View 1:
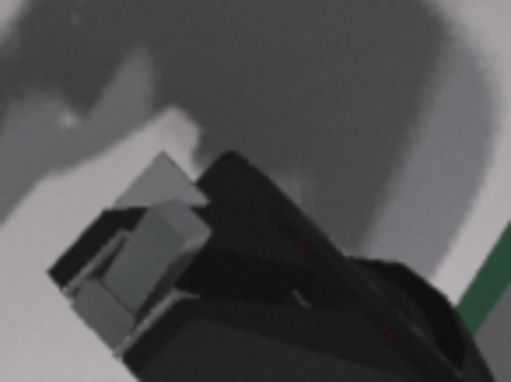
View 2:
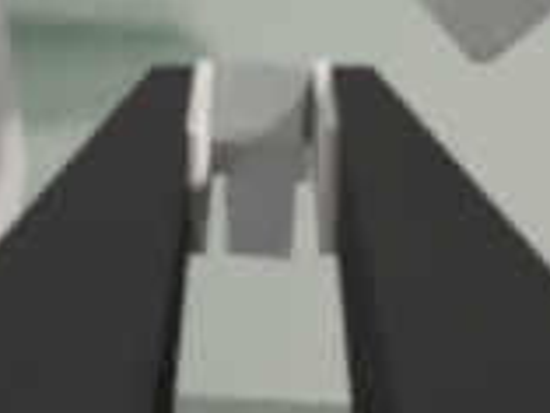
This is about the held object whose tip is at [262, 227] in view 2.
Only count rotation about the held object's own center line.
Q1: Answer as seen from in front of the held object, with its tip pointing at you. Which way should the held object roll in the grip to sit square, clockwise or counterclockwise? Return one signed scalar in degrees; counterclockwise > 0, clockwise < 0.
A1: -5.9

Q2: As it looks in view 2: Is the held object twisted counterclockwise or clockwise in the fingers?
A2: clockwise

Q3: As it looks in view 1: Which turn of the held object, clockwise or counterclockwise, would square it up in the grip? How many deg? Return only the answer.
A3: 5.9° clockwise

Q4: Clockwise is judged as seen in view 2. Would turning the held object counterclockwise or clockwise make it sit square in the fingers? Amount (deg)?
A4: 5.9° counterclockwise

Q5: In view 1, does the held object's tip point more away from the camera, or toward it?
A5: toward
